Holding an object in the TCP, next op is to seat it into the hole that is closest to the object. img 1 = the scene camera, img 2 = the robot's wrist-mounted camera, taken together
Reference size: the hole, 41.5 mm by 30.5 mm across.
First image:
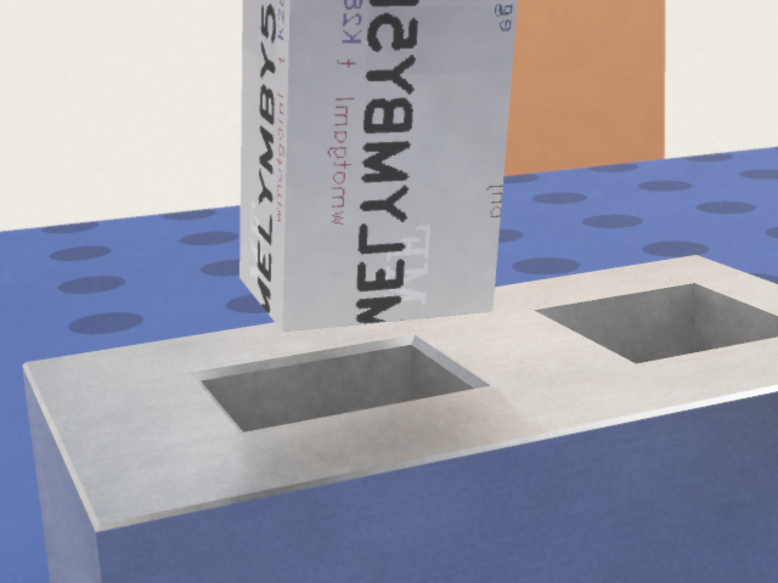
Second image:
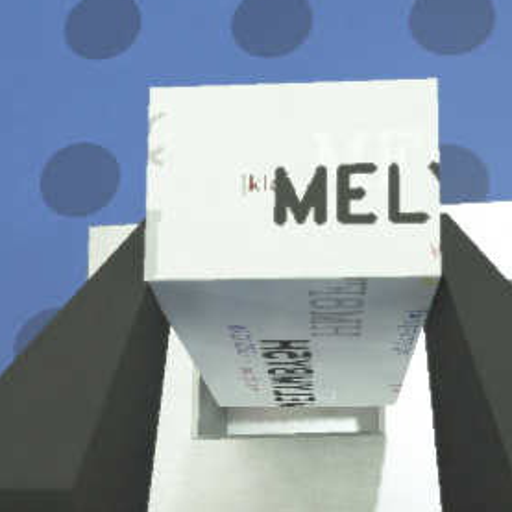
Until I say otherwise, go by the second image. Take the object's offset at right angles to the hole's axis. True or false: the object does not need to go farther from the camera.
False

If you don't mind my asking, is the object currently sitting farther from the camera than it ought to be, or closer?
closer

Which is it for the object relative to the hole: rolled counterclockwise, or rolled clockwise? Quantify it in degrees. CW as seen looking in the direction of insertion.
0.9 degrees clockwise

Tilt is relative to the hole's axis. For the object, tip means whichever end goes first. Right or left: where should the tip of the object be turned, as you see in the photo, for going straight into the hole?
right

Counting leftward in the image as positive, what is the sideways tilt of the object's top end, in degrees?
-1.8°

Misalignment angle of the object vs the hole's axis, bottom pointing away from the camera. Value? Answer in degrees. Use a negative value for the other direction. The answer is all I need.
+6.8

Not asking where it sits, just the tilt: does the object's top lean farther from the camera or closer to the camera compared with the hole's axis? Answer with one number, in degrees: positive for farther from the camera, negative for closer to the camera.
-6.8
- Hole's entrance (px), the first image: (335, 378)
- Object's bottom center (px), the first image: (363, 295)
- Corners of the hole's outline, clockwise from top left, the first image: (199, 373), (410, 337), (479, 384), (246, 428)
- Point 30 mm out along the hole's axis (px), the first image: (325, 213)
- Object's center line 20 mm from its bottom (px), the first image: (368, 184)
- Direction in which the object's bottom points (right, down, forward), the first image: [-0.05, 0.94, 0.34]
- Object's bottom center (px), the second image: (307, 346)
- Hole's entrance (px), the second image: (286, 367)
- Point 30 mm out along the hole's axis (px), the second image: (271, 320)
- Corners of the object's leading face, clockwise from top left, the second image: (221, 288), (394, 285), (395, 406), (219, 406)
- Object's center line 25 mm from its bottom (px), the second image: (304, 315)
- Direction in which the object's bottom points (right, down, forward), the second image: [0.09, 0.16, 0.98]
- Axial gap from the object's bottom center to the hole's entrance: 14.6 mm
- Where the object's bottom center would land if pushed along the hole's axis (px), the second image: (312, 367)
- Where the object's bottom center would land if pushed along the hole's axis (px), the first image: (367, 373)
